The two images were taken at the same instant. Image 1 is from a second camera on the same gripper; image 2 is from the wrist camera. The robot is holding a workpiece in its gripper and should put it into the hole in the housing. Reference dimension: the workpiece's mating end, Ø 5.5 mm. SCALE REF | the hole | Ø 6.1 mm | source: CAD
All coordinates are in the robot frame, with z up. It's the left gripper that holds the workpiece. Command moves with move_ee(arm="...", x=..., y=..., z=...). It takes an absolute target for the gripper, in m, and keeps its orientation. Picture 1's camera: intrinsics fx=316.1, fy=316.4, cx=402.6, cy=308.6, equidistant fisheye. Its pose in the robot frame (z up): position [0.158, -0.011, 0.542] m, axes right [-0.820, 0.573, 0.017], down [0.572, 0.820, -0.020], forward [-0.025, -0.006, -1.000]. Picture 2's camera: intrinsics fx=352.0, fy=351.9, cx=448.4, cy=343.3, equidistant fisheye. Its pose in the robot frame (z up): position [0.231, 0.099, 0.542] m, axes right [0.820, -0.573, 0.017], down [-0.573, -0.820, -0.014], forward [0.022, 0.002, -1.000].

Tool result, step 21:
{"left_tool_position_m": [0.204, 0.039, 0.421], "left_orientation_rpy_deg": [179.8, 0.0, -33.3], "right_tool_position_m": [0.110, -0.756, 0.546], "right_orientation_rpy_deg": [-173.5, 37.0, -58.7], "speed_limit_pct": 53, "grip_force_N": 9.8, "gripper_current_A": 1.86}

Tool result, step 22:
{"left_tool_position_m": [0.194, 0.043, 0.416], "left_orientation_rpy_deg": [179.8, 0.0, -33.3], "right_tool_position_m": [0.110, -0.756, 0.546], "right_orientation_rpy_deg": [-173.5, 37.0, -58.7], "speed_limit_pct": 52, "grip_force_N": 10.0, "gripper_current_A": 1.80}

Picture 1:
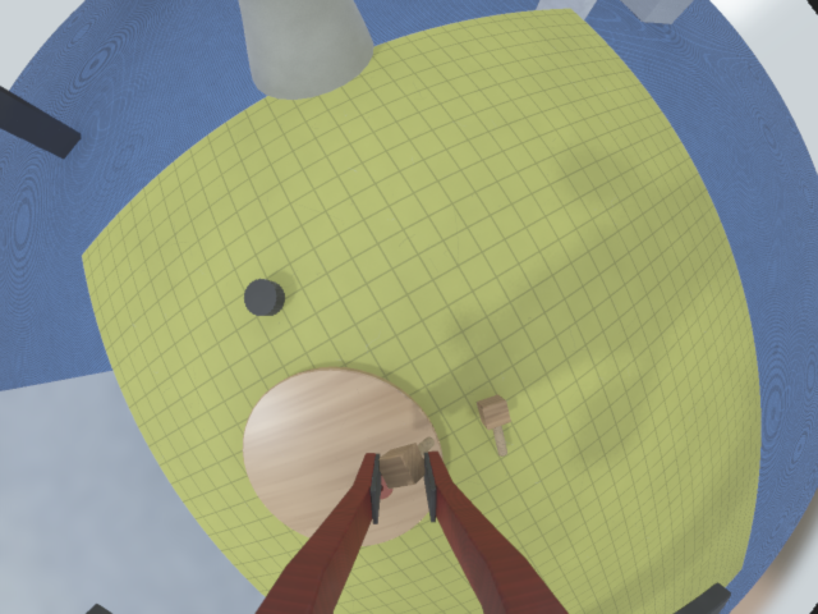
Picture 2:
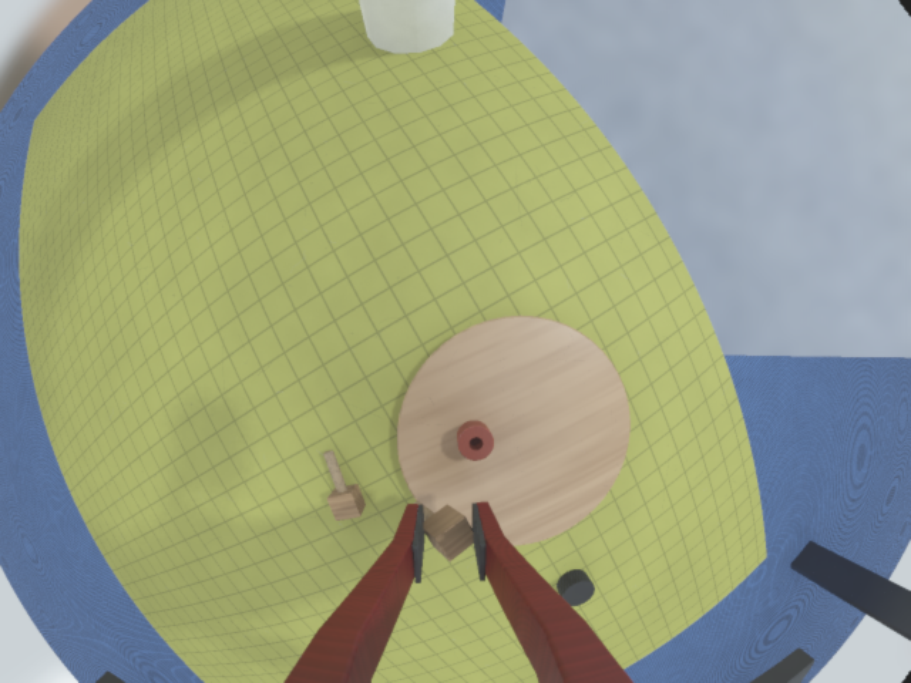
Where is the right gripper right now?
[0.110, -0.756, 0.546]
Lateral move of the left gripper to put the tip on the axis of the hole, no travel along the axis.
move_ee(arm="left", x=0.232, y=0.052, z=0.416)
